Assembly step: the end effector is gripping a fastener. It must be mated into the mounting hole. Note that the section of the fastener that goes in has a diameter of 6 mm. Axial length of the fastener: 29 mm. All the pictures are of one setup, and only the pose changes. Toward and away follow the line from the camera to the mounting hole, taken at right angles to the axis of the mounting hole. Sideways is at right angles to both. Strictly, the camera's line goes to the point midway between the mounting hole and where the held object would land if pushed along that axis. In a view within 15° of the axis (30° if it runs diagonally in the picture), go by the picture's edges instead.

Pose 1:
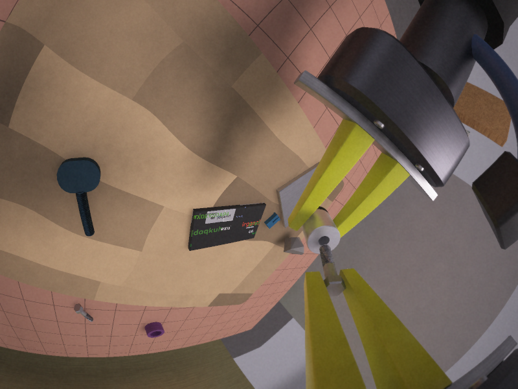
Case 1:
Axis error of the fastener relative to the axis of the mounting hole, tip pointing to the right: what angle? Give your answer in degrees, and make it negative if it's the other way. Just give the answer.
+5
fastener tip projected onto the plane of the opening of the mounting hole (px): (323, 245)

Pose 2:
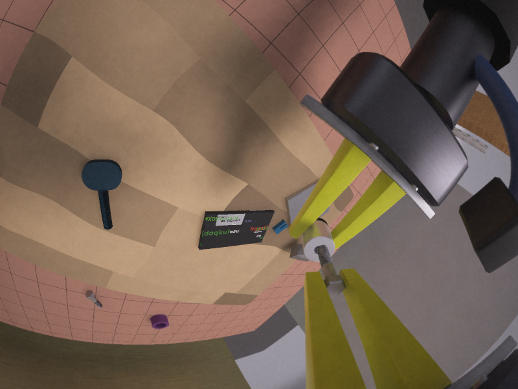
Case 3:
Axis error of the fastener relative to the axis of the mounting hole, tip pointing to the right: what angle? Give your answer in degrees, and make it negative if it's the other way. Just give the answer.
-3
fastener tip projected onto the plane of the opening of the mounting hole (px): (320, 240)

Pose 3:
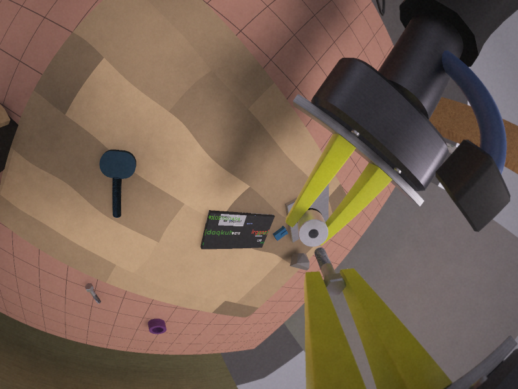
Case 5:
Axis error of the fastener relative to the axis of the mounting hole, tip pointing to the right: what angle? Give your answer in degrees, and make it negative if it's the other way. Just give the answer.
-5
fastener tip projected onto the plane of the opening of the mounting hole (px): (315, 236)

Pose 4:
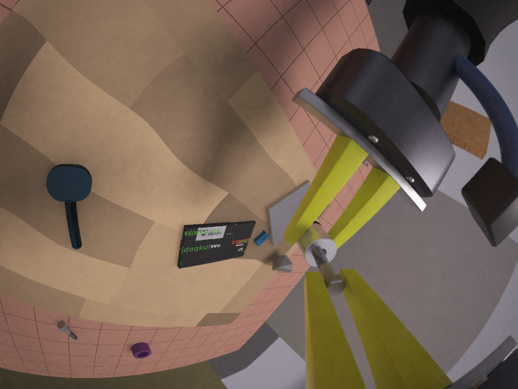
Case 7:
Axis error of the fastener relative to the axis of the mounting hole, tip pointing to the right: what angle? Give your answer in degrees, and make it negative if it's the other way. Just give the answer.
+2
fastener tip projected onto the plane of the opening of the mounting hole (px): (316, 249)

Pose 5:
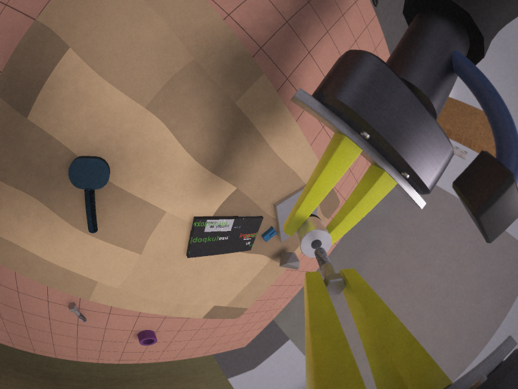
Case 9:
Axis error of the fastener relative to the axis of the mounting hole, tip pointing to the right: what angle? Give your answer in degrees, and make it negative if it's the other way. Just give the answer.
0
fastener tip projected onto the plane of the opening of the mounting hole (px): (316, 244)

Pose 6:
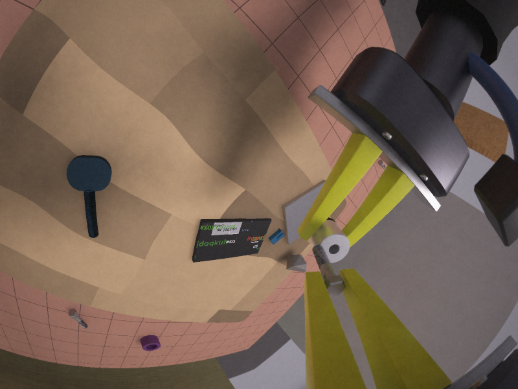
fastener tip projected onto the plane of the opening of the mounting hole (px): (317, 247)

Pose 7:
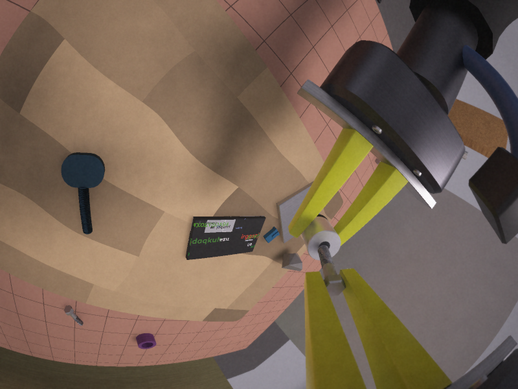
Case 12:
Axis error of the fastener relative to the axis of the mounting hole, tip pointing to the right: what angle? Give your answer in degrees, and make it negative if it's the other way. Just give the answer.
+5
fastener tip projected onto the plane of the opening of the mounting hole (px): (322, 249)

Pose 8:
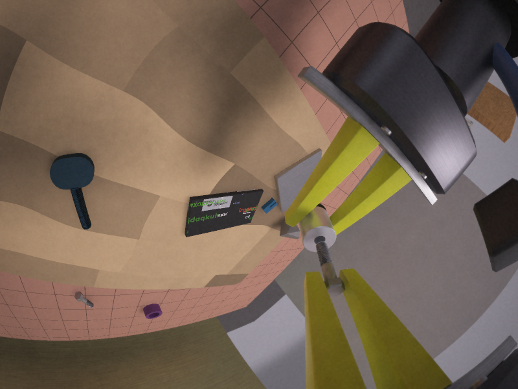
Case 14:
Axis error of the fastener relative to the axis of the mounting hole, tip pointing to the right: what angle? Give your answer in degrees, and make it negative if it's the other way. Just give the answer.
0
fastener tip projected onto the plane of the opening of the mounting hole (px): (319, 240)
